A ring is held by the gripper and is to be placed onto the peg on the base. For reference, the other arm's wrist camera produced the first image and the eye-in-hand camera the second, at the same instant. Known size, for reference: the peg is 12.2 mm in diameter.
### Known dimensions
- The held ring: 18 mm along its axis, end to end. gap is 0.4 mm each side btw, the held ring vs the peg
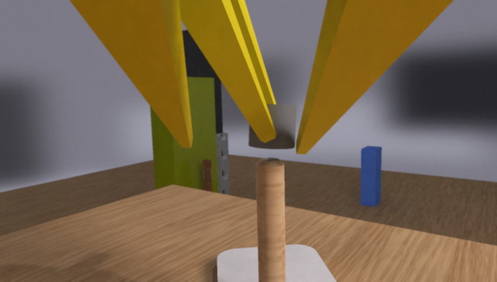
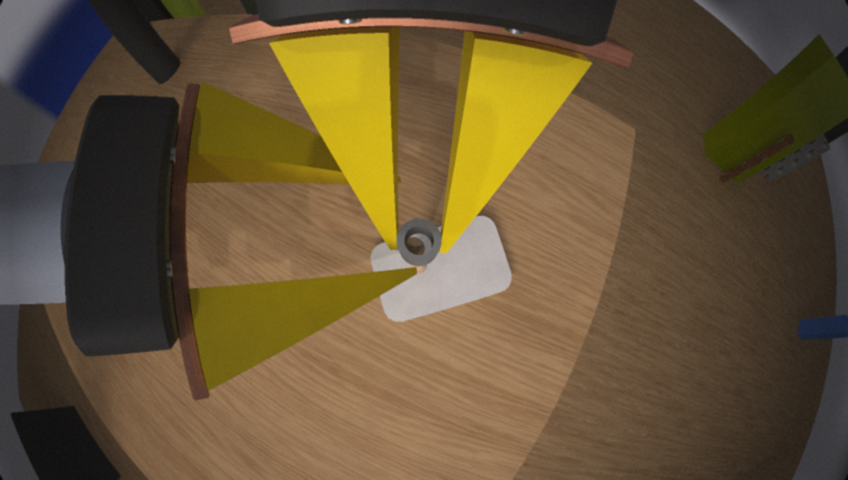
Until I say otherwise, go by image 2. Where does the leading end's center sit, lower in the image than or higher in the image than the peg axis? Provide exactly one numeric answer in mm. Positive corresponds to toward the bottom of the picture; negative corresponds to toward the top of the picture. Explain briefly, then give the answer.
Leading end at (418, 246), peg at (412, 247)
Gap along the axis ≈ 5.1 mm
Pushed straight on, it lands at (419, 248)
Its miss has a component of 0.9 px toward the bottom of the picture
Scale that way ≈ 1.89 px/mm
Offset = 0.9 / 1.89 = 0.5 mm
Final answer: 0.5
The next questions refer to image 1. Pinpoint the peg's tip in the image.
(269, 159)
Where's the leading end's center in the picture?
(271, 146)
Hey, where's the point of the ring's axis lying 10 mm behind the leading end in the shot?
(272, 123)
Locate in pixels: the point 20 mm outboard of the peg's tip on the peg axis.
(268, 112)
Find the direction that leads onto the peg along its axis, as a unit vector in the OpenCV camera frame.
[0.03, 0.99, 0.13]
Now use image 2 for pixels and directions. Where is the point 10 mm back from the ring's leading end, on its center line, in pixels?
(418, 243)
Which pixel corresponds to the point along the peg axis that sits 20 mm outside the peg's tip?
(410, 238)
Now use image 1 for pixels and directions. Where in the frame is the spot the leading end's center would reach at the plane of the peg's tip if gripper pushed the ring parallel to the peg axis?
(271, 158)
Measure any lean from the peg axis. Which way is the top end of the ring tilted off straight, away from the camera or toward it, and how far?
Away from the camera, 3 degrees
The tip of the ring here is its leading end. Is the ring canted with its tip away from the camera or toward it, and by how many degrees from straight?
Tip toward the camera, 3°
